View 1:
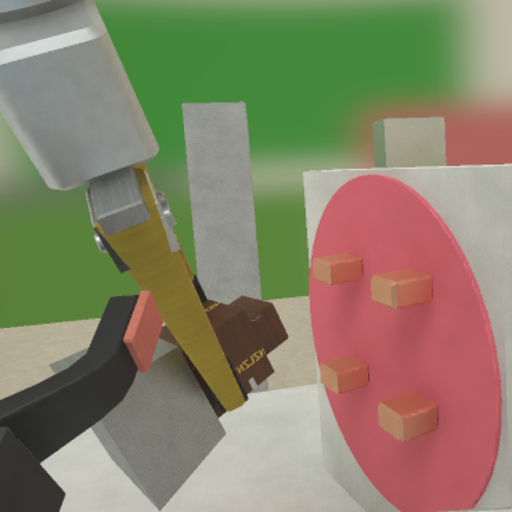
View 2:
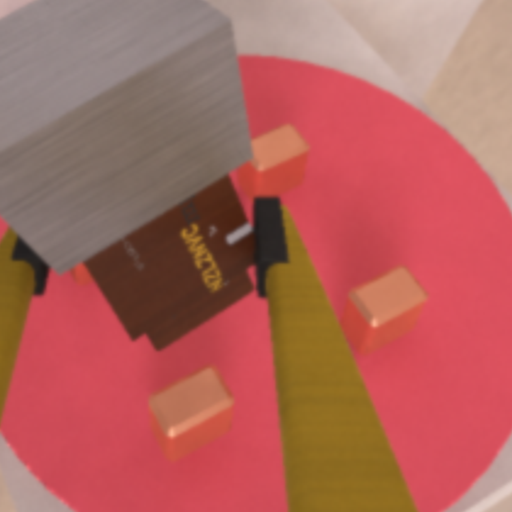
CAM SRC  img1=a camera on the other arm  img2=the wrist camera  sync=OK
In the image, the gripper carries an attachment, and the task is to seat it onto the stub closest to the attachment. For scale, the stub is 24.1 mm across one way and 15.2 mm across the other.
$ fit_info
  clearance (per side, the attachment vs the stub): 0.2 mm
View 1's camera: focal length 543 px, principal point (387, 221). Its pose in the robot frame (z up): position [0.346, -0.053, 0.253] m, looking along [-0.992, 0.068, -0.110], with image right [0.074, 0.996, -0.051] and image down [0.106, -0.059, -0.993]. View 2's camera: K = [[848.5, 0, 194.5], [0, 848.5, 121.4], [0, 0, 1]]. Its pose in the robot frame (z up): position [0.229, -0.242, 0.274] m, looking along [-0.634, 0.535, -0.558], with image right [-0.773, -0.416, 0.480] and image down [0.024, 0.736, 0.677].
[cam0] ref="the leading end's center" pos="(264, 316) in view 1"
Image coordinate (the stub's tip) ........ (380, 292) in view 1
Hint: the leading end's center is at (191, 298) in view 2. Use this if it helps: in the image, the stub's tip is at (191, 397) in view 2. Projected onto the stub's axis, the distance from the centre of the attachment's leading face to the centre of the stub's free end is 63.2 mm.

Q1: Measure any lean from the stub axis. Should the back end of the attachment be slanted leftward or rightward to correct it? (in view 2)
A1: It should be slanted rightward.
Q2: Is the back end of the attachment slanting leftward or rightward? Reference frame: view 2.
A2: It slants leftward.
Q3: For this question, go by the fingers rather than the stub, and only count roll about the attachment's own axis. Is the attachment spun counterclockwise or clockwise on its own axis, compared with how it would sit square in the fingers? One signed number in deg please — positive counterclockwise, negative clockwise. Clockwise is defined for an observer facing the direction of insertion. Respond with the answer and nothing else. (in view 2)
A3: 26
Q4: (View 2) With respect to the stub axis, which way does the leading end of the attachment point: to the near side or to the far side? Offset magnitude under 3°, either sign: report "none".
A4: near side
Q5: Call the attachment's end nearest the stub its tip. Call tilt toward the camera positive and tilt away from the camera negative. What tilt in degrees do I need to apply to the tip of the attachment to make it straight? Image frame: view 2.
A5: -14°
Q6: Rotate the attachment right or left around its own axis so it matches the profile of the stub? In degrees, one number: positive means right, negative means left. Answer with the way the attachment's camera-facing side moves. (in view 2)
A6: 1
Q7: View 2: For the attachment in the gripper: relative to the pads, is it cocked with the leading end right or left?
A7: right
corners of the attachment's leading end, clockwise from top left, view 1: (241, 294), (272, 302), (289, 338), (257, 328)
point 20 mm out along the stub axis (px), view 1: (347, 299)
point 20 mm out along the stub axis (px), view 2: (191, 370)
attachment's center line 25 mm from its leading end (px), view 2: (155, 229)
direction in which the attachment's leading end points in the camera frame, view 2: [0.33, 0.76, 0.56]
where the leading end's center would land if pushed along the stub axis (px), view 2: (190, 396)
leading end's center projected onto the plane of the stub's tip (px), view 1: (380, 292)
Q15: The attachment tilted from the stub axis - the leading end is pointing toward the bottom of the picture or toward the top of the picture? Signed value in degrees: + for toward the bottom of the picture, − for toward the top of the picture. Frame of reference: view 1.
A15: -24
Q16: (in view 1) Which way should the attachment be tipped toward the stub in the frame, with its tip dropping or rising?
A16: dropping
